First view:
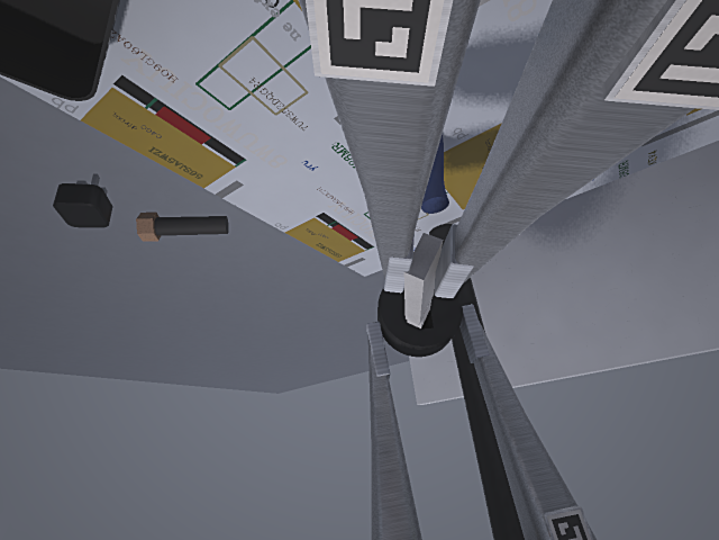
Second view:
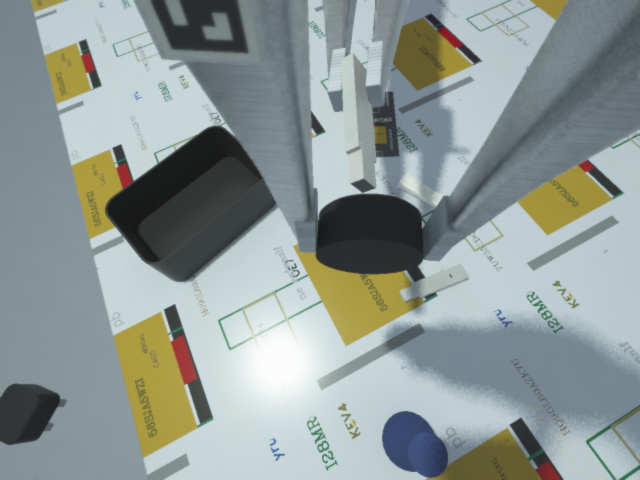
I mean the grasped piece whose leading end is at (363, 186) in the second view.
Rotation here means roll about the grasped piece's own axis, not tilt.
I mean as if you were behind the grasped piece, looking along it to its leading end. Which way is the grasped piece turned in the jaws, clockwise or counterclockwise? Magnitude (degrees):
clockwise, 20.5°
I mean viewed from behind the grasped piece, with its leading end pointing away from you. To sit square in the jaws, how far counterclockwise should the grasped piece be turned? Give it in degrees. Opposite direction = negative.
20.5
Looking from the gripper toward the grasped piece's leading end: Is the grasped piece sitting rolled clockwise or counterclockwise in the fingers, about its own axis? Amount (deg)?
clockwise, 20.5°
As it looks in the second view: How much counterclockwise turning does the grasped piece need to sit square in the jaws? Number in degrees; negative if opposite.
-20.5
